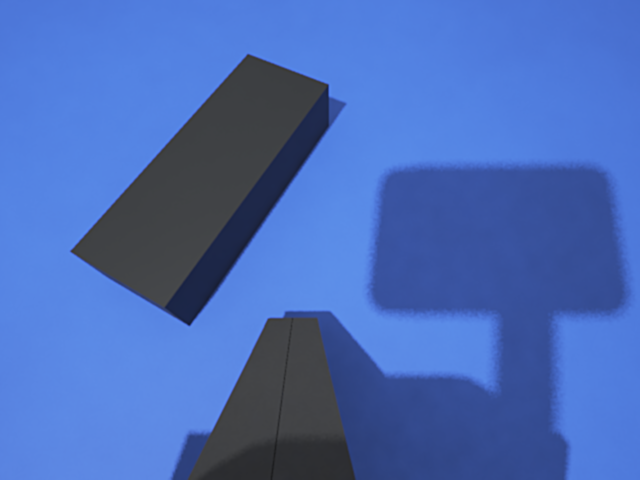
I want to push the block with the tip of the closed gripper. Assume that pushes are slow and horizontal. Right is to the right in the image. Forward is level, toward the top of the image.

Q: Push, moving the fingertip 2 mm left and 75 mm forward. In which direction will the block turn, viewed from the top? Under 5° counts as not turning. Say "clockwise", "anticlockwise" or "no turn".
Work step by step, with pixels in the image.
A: The push goes from (293, 325) to (294, 127).
In the image, it goes mostly up.
The center of mass is at (221, 178). Projected to the push's height, it's at (223, 183).
The push's line passes right of the center of mass.
Pushing up, right of the center of mass, turns it counterclockwise.
Answer: anticlockwise

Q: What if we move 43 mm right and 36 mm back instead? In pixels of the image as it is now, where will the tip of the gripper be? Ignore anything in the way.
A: (462, 467)

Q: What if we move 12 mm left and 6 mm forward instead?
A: (252, 304)
